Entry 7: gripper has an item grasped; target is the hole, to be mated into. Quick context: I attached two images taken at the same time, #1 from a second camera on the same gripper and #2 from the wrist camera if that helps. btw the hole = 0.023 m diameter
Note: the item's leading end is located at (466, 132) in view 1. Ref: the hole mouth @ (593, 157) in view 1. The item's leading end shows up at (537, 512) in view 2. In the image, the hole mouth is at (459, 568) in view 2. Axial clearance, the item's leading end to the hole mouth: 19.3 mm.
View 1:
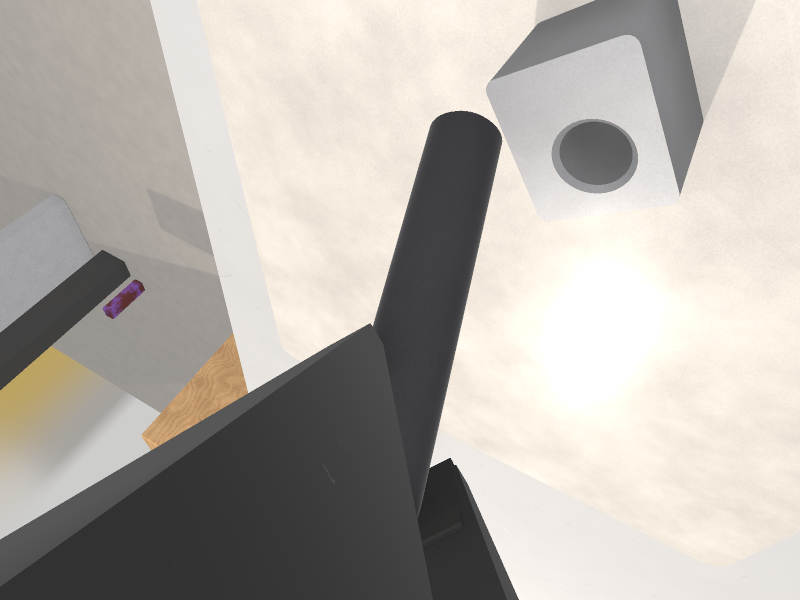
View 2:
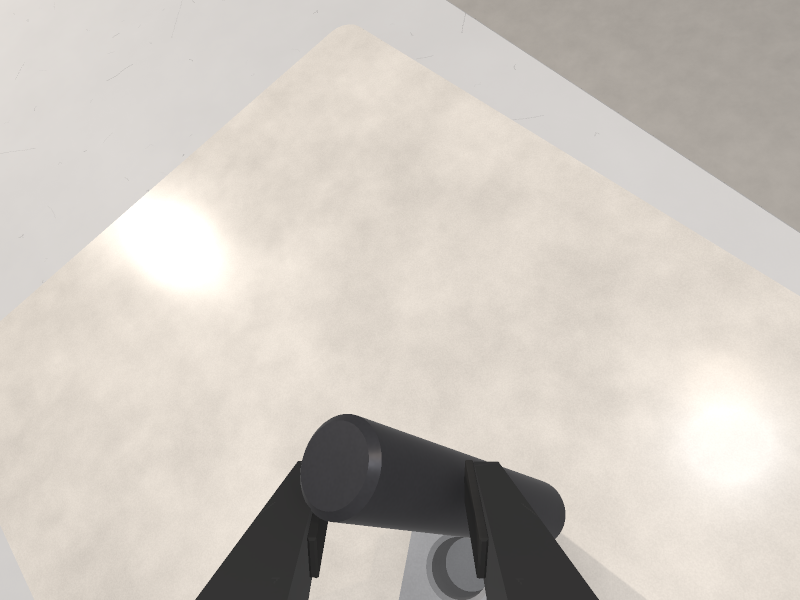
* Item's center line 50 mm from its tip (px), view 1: (429, 276)
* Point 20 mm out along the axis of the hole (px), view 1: (574, 193)
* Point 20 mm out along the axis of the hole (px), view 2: (452, 570)
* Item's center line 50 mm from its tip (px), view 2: (475, 497)
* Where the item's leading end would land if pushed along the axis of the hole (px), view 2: (537, 514)
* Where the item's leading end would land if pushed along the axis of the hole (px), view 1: (490, 102)
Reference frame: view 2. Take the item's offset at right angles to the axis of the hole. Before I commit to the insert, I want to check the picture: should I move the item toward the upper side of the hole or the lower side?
Move it toward the lower side in the picture.
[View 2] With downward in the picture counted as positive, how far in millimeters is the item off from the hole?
-19.7 mm
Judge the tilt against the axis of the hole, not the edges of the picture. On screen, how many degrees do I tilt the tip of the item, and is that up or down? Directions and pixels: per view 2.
3°, up
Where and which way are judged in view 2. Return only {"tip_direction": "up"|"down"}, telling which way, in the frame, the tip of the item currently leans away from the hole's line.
{"tip_direction": "down"}
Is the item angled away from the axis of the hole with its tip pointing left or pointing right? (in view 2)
Right
